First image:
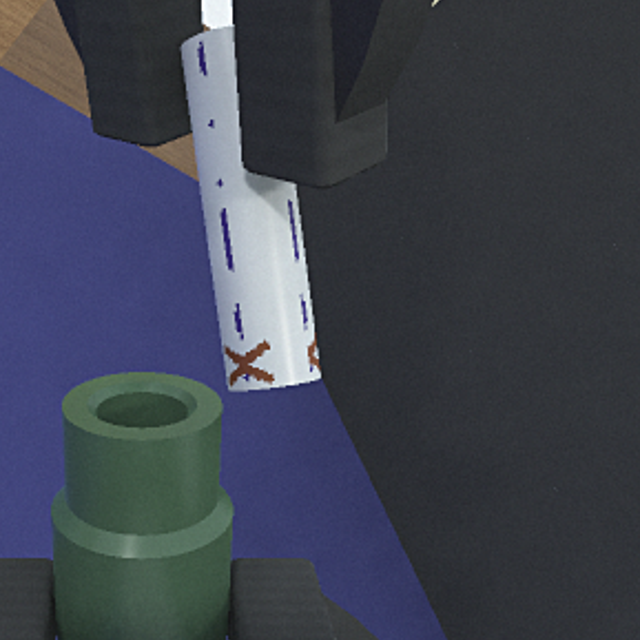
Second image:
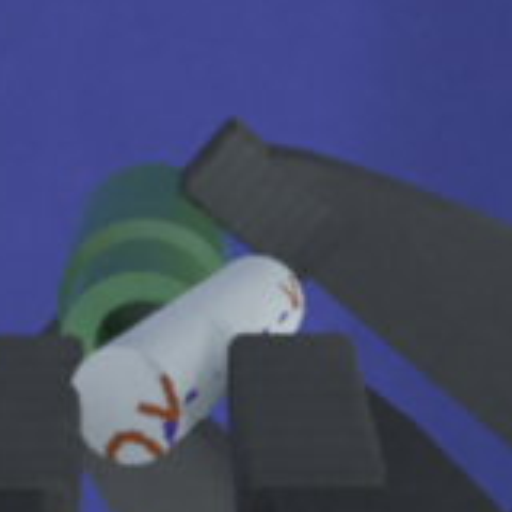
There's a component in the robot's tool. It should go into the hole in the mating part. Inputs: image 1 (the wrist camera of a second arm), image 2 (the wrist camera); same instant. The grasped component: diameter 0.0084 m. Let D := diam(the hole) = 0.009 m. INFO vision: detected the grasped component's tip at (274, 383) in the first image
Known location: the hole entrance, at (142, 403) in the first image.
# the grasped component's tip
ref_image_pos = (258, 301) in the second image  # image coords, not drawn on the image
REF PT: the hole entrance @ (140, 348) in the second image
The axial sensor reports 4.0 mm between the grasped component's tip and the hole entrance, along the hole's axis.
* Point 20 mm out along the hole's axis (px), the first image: (142, 197)
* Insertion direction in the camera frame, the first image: [0.00, 0.92, 0.40]
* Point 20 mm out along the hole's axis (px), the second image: (130, 447)
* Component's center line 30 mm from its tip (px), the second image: (128, 402)
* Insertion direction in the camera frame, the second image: [0.02, -0.20, 0.98]
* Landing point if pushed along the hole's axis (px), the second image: (256, 285)
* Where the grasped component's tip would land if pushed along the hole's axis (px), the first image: (271, 422)
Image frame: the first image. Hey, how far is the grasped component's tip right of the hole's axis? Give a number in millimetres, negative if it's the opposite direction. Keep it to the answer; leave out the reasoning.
12.3
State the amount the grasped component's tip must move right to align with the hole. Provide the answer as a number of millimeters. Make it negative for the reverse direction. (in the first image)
-12.3
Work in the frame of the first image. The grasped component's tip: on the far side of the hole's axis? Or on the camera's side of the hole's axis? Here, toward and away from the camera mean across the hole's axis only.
Camera's side
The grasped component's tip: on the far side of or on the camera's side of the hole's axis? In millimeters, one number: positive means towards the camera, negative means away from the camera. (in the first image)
3.3
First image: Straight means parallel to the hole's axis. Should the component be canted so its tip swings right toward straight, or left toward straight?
Left
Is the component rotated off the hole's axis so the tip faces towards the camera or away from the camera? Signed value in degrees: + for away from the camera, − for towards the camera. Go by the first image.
-19
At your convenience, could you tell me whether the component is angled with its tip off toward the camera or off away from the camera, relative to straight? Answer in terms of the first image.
Toward
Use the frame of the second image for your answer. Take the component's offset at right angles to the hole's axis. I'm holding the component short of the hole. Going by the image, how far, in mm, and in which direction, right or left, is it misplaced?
11.1 mm, right
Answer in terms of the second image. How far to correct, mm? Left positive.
11.1 mm
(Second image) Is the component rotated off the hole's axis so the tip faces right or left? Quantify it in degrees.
Right, 20 deg
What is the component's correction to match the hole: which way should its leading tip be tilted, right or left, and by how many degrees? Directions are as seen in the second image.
Left, 20 degrees
